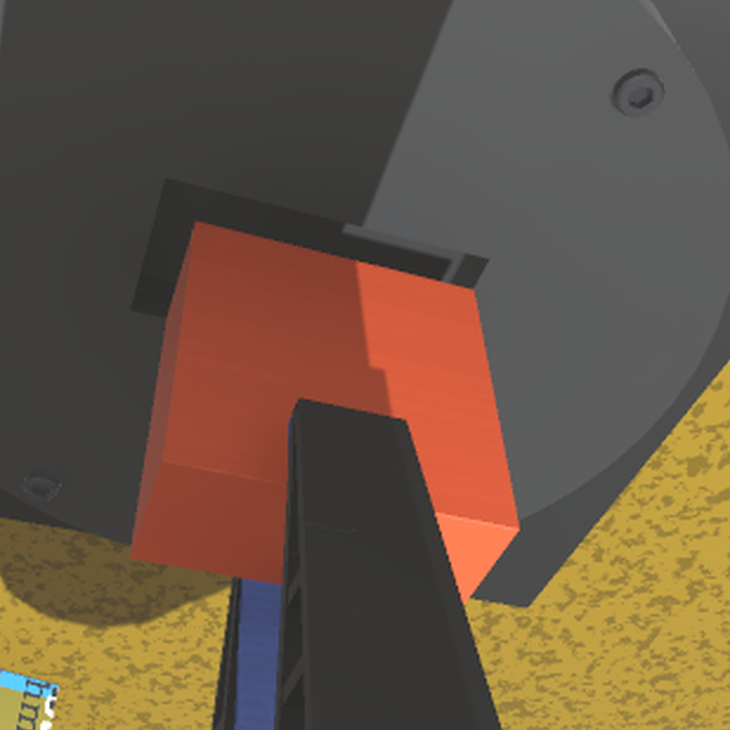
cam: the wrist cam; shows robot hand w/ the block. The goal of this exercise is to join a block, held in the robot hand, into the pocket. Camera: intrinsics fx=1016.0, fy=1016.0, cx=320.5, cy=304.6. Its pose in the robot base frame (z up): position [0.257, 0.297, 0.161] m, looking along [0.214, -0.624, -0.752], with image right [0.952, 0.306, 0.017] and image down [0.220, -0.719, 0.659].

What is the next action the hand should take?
It's lined up and straight, so push it straight in.
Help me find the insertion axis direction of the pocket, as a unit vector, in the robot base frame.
[0.00, 0.00, -1.00]
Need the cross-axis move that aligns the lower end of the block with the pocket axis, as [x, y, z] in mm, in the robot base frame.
[-2.2, 0.6, 0.0]
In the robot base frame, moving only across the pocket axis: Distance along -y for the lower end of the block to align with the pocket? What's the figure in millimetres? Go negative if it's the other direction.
-0.6
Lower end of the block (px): (318, 303)
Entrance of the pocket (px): (306, 285)
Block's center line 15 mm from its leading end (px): (319, 369)
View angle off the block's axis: 41 degrees
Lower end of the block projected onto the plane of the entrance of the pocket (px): (318, 290)
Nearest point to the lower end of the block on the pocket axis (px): (306, 297)
